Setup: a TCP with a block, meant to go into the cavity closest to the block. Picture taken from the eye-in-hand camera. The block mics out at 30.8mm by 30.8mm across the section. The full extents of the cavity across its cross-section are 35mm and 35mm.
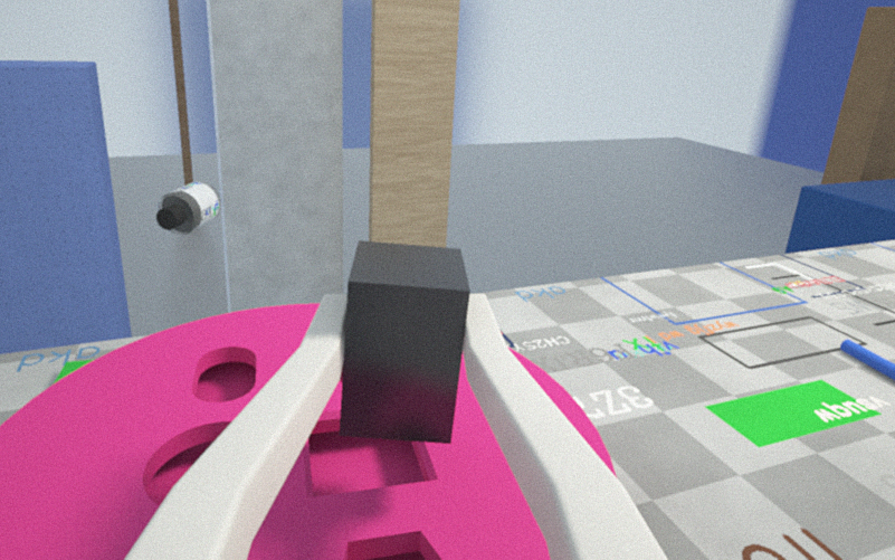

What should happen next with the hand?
Swing the block's top 3 degrees left, pivoting on its bottom. Roll it 13 degrees counterclockwise, as seen from its top. Move the block 9.7 mm left and 8.7 mm away from the camera. Then slide it straight in.

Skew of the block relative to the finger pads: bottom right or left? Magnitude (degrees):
left, 5 degrees

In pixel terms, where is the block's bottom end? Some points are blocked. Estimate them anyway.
(396, 406)

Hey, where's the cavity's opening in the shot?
(364, 444)

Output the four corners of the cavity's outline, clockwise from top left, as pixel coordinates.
(306, 417), (406, 406), (430, 475), (313, 491)

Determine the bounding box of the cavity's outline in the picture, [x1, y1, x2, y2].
[306, 406, 430, 491]

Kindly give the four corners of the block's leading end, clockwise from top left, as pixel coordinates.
(350, 374), (445, 381), (450, 444), (338, 436)

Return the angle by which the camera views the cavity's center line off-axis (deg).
51 degrees

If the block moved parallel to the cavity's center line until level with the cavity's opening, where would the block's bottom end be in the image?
(394, 463)
